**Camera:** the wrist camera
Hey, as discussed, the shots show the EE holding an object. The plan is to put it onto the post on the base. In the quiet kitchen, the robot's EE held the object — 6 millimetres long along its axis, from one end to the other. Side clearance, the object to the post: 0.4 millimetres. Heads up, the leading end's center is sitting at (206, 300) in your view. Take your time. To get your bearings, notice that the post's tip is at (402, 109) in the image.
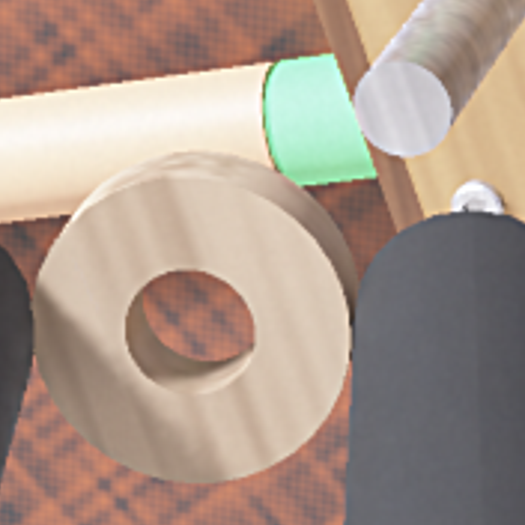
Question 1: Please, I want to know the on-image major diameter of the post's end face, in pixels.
101 px
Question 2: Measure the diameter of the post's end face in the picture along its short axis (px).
92 px
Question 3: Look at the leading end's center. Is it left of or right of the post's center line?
left
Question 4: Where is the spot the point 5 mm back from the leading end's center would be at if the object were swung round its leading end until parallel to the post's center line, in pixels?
(181, 332)
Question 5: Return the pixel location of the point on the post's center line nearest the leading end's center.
(275, 282)
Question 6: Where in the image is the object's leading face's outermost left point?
(51, 293)
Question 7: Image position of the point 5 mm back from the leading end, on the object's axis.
(193, 326)
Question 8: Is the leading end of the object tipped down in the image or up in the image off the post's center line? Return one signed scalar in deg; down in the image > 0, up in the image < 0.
5
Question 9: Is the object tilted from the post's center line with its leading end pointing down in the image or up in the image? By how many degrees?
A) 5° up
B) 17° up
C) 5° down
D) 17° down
C
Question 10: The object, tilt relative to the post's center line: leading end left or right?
left
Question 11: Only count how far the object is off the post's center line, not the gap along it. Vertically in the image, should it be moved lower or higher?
Higher
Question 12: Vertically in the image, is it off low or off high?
Low
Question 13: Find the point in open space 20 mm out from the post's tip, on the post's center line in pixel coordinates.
(326, 212)
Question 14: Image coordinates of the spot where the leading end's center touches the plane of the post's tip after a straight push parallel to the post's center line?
(341, 125)
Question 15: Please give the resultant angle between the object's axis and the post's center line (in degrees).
10°
